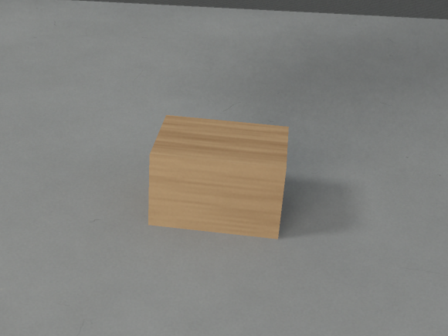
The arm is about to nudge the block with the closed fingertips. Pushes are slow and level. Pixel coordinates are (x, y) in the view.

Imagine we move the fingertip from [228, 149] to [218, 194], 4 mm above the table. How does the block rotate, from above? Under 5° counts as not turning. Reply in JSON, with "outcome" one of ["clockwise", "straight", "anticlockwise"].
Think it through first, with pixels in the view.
In the view, it goes mostly down.
The center of mass is at [220, 174]. Projected to the push's height, it's at [218, 196].
The push's line passes through the center of mass.
Pushing down, through the center of mass, slides it with almost no turn.
Answer: {"outcome": "straight"}
